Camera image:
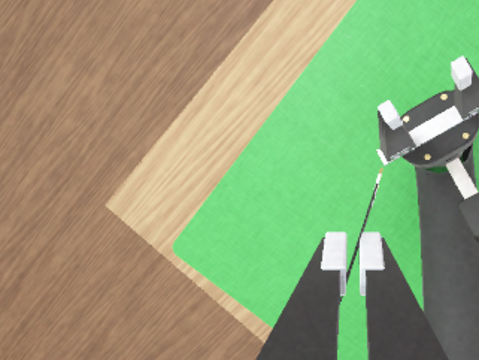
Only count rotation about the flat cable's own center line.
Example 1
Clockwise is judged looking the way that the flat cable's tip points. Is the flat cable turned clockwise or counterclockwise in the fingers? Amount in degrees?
Clockwise, 10.0°
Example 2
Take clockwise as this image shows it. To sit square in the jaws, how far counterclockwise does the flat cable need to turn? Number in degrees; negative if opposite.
10.0
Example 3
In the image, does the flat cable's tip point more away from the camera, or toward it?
Away
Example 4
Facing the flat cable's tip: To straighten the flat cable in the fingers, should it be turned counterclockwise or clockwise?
Clockwise
